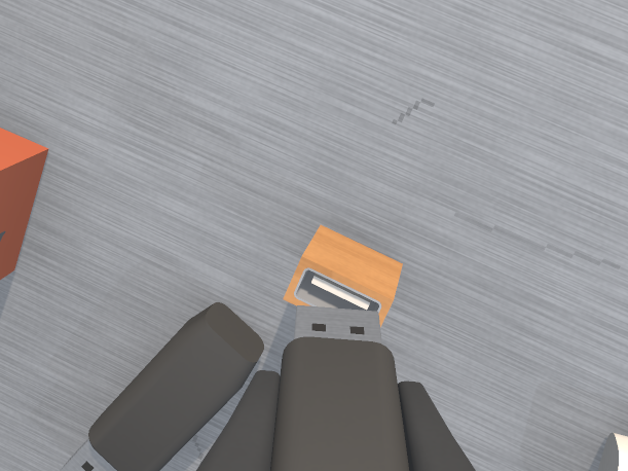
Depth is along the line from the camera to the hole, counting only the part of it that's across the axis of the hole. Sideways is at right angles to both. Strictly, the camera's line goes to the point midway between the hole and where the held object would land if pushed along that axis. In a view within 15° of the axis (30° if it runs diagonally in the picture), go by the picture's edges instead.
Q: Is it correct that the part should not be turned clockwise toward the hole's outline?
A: No
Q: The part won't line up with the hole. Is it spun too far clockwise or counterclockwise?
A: It's spun 17° too far counterclockwise.
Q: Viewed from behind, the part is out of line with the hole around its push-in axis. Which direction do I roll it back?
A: Clockwise
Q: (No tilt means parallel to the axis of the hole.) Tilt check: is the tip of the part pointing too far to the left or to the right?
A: left
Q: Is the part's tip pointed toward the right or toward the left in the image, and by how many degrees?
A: Toward the left, 12°
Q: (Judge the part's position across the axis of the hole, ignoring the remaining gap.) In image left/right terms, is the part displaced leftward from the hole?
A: No
